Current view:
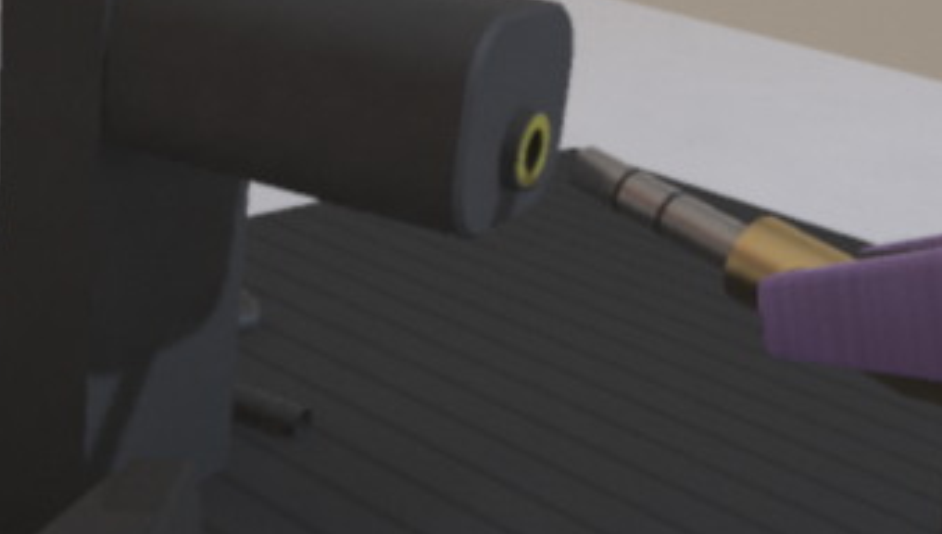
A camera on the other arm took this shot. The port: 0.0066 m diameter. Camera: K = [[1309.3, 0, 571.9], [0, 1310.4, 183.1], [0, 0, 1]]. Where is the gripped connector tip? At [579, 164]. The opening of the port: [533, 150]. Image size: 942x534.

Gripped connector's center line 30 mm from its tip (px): [752, 257]
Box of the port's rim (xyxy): [523, 127, 543, 173]
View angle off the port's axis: 70°
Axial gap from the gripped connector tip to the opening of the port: 6.8 mm
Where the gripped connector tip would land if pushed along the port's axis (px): [534, 153]
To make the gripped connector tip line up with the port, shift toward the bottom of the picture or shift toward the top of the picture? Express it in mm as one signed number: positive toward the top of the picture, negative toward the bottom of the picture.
+0.4
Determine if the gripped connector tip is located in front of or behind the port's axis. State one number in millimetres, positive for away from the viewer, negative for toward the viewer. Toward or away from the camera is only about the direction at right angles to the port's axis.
+0.7
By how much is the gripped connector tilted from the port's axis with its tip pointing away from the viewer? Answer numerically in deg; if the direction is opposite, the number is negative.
+18
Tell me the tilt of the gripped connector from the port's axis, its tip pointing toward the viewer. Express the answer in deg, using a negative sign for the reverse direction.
-18
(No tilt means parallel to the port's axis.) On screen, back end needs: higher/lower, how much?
Higher, 12°
